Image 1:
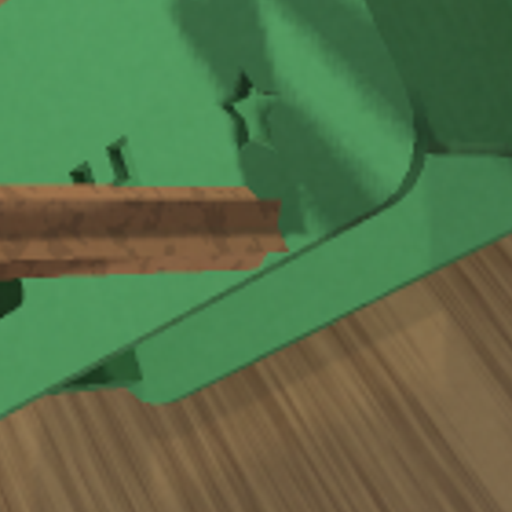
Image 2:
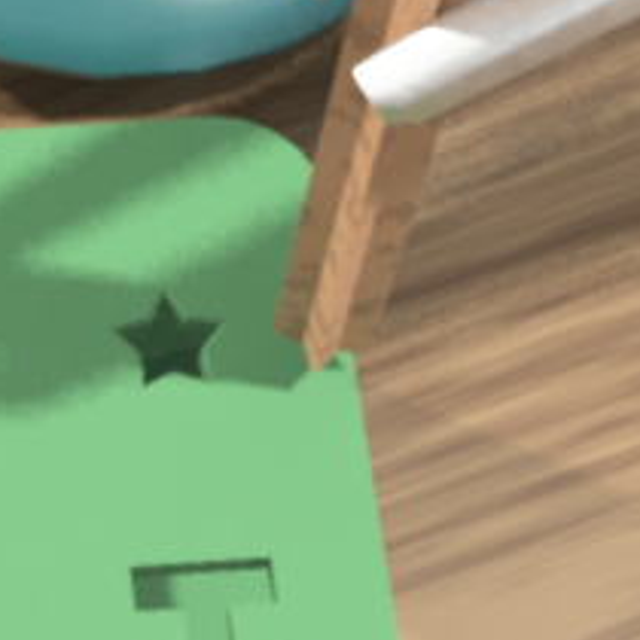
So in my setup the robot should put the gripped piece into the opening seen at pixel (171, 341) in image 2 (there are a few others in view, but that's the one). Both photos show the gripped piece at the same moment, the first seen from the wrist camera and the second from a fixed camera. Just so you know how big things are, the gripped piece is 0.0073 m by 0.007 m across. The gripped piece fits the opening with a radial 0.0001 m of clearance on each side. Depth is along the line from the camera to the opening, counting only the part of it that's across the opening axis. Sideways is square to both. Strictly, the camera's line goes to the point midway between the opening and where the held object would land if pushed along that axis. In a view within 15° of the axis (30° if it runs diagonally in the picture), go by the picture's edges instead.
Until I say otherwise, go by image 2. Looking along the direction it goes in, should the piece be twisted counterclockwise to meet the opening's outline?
No.
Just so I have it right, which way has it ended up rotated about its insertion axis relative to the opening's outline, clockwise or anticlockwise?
Anticlockwise
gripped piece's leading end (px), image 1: [261, 227]
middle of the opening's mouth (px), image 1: [248, 113]
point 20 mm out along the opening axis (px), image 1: [113, 107]
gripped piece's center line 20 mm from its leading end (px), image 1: [120, 229]
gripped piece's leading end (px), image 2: [323, 328]
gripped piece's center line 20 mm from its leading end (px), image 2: [359, 200]
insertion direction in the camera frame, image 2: [0.00, 0.48, 0.88]
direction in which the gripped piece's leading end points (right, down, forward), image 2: [0.00, 0.48, 0.88]
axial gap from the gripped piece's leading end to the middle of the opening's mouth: 3 mm
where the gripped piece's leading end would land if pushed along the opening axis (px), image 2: [317, 347]
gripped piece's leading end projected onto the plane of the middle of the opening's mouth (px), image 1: [282, 226]
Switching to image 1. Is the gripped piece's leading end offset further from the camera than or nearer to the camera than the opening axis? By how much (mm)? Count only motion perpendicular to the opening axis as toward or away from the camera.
nearer, 3 mm
